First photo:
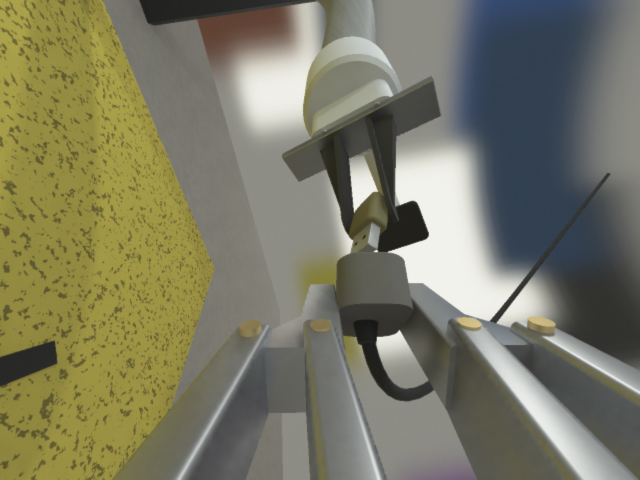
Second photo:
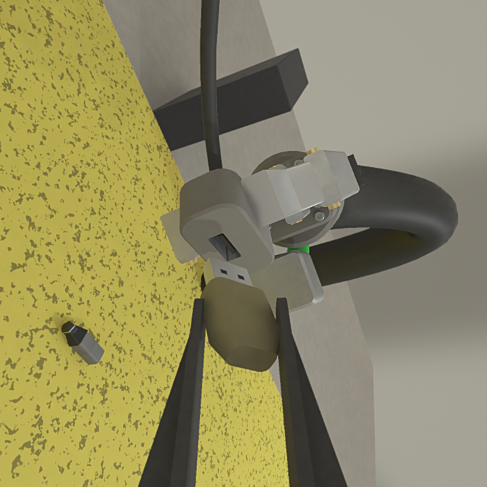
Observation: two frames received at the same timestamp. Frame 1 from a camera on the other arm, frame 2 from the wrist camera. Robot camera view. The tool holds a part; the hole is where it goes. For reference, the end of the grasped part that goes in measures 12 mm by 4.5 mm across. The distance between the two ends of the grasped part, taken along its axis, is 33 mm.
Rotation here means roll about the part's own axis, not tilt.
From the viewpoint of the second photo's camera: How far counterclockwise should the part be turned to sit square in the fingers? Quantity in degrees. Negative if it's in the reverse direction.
29.7

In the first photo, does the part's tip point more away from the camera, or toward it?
Toward
